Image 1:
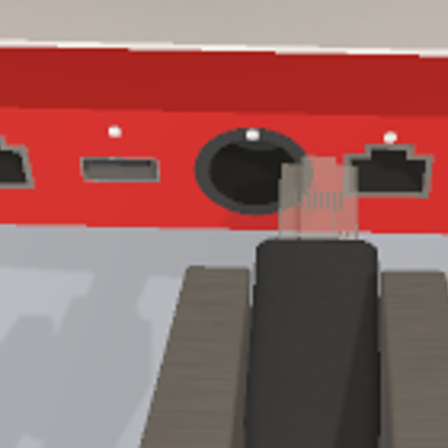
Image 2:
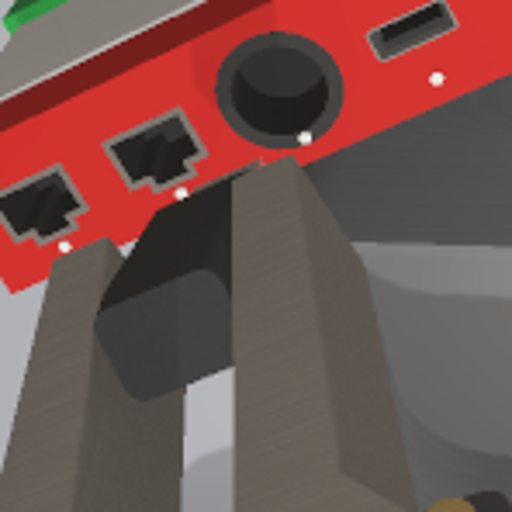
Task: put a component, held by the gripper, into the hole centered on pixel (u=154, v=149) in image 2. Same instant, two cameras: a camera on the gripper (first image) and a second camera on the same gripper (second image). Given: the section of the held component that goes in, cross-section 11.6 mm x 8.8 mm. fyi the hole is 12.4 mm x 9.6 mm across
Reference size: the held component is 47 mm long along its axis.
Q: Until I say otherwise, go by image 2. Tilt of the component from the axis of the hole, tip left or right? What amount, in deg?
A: right, 7 degrees

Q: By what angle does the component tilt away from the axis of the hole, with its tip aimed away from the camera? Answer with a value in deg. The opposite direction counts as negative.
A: 9

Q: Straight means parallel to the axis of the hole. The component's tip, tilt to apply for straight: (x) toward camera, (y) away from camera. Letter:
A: x
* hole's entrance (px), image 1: (387,175)
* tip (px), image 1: (319,176)
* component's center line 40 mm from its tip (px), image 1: (312,427)
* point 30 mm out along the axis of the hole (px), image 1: (394,318)
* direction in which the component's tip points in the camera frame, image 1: [0.02, -0.74, 0.67]
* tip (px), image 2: (238,191)
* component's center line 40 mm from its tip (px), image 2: (184,308)
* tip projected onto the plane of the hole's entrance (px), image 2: (242,162)
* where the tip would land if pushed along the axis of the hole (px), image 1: (320,137)
